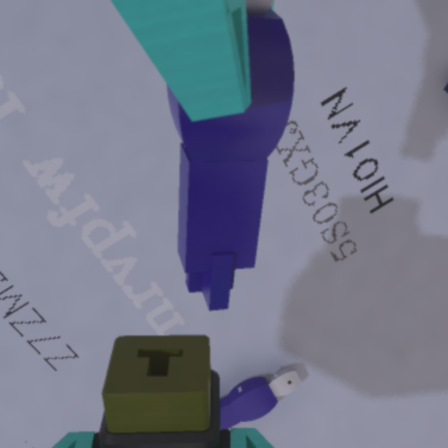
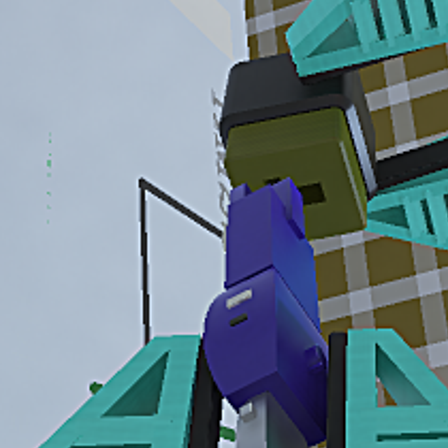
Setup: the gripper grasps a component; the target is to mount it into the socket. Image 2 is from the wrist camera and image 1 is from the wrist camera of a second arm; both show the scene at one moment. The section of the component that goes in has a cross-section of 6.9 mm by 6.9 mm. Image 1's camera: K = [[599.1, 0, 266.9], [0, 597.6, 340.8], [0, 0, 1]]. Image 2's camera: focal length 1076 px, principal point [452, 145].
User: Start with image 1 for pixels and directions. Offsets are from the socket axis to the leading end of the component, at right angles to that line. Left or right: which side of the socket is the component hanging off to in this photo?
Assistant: right

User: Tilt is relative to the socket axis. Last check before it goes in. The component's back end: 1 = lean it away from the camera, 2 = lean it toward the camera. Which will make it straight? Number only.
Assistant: 1

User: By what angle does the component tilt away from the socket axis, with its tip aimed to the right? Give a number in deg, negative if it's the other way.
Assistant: -4

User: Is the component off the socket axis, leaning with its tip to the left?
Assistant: Yes

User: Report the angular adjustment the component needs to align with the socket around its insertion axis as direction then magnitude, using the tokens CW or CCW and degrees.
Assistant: CW 14

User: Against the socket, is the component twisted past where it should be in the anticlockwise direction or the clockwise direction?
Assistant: anticlockwise

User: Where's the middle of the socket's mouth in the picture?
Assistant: [158, 362]

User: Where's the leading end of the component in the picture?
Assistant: [213, 296]

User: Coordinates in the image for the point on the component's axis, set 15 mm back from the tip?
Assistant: [220, 205]

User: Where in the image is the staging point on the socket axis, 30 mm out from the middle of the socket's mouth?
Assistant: [141, 176]

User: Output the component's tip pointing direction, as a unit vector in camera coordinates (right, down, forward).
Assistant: [-0.12, 0.75, 0.65]

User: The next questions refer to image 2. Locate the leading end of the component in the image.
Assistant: [270, 198]

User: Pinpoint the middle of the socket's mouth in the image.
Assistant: [296, 197]

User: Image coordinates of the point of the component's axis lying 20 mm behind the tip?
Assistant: [273, 296]

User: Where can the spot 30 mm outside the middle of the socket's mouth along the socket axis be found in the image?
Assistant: [284, 360]

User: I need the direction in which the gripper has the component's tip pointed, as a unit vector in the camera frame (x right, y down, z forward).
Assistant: [-0.16, -0.46, 0.87]

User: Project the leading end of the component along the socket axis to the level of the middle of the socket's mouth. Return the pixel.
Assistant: [276, 143]

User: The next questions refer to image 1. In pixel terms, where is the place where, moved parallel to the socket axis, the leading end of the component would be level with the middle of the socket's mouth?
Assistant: [214, 359]
